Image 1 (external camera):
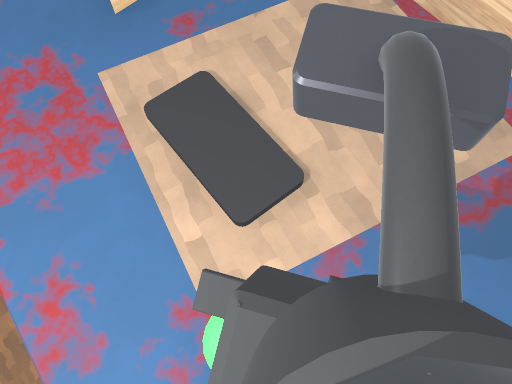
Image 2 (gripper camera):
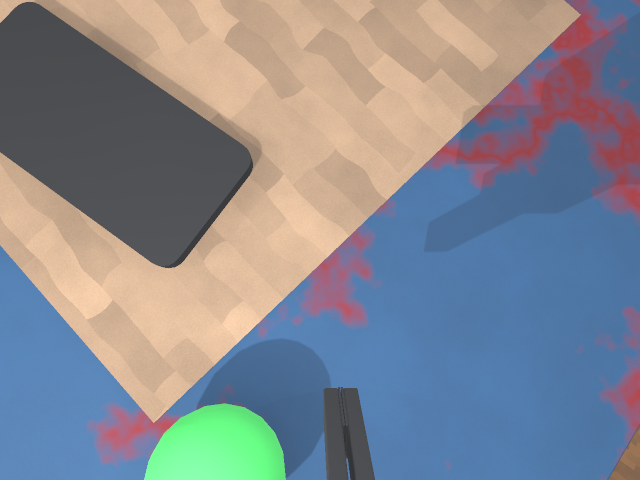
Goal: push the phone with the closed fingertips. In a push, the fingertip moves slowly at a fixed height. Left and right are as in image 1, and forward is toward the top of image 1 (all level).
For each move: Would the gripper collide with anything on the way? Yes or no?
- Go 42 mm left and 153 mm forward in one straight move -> No
